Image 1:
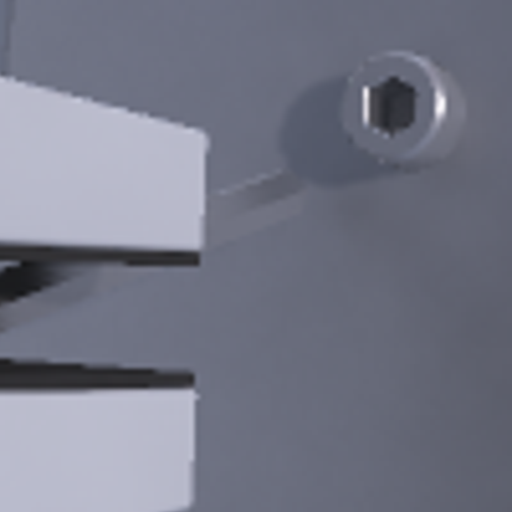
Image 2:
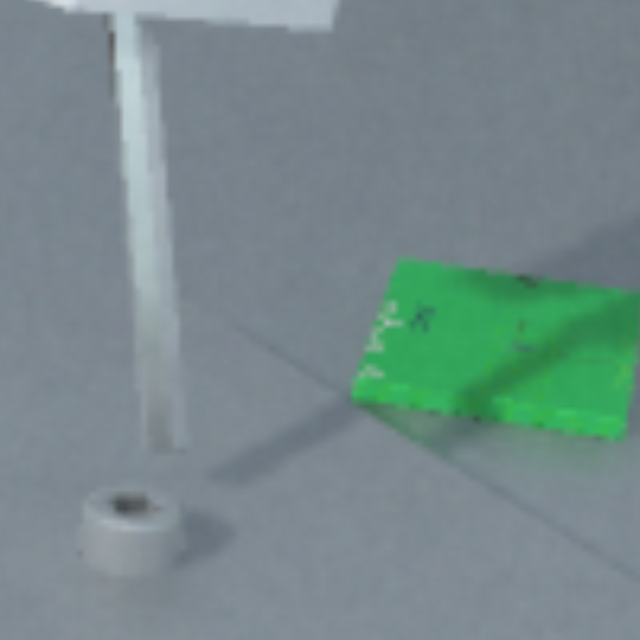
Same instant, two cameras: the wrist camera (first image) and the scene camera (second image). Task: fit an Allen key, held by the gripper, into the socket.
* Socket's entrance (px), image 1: x=389, y=106
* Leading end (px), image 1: x=286, y=192
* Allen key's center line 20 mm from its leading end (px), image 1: x=156, y=241
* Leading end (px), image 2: x=166, y=450
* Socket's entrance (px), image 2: x=134, y=504
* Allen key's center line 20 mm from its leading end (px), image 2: x=144, y=189
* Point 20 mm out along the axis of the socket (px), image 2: x=164, y=250
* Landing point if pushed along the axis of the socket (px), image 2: x=165, y=456
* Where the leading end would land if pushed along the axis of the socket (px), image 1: x=289, y=193

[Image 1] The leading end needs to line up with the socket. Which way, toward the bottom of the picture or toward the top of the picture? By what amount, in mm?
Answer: 7.7 mm up

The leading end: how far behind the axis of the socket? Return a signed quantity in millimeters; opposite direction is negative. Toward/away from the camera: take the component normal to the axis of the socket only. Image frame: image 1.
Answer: 5.1

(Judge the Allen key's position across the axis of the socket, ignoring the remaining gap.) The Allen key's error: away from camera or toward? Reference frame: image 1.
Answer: Away from the camera.

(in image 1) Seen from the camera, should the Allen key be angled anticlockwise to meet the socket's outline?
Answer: Yes

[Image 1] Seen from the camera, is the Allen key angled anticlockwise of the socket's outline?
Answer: No

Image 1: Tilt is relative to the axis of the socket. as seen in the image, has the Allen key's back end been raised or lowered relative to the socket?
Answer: it's been lowered.

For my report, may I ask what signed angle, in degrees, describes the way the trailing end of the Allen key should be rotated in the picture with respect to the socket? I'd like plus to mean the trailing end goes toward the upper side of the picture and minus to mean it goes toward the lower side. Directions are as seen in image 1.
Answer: +14°

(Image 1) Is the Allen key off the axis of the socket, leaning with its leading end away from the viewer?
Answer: Yes

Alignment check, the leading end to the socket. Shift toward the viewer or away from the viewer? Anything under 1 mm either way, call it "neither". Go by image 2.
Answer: Toward

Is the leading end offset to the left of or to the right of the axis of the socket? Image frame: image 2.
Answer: Right

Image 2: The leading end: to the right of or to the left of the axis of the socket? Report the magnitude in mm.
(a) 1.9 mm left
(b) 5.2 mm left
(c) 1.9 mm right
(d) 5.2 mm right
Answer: c
